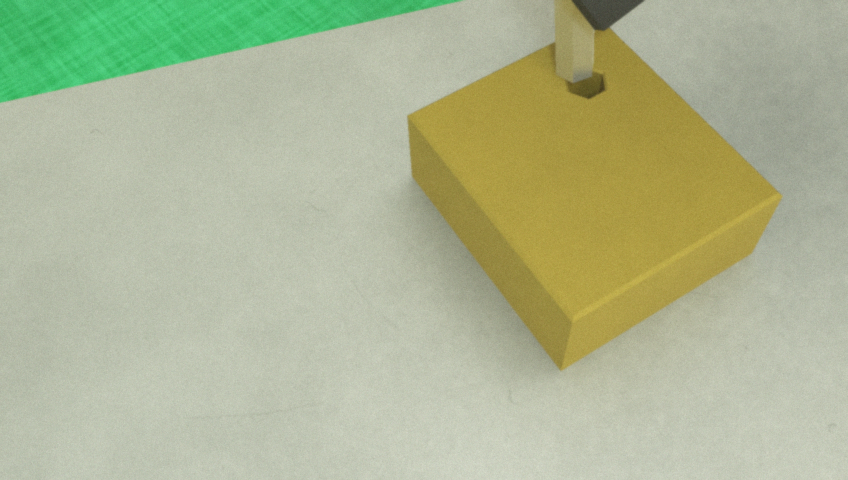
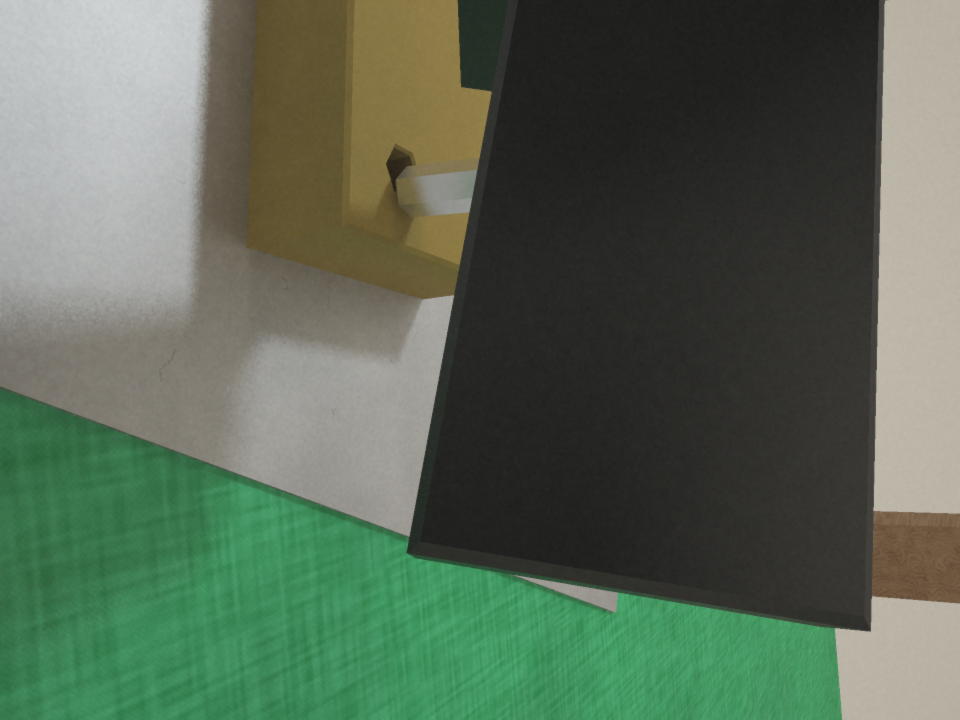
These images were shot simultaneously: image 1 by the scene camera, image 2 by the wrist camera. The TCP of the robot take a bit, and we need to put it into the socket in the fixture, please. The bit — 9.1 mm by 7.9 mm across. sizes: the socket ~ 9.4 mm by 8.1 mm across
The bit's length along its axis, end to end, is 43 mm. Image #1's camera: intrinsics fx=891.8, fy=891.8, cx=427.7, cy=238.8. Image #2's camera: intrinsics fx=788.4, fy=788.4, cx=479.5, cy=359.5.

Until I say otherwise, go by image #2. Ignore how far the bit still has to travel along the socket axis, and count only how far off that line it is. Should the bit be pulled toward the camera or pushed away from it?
pushed
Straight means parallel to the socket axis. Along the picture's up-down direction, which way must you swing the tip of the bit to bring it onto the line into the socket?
Downward
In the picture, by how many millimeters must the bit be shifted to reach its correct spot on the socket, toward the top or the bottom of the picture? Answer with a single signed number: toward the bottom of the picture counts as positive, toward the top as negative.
-3.6 mm
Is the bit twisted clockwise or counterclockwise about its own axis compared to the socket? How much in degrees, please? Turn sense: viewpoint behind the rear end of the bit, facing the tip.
clockwise, 12 degrees
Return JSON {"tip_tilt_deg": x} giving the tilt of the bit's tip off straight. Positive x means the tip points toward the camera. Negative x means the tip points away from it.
{"tip_tilt_deg": 3}
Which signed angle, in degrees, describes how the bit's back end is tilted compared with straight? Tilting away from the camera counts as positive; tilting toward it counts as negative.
+3°
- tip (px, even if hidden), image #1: (574, 69)
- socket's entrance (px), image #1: (585, 81)
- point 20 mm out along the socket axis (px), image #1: (597, 15)
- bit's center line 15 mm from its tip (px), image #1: (574, 20)
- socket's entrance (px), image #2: (403, 172)
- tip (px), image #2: (406, 192)
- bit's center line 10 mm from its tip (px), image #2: (454, 187)
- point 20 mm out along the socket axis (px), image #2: (497, 149)
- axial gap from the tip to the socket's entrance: 0.5 mm
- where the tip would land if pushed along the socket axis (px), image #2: (404, 192)
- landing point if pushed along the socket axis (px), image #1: (574, 71)
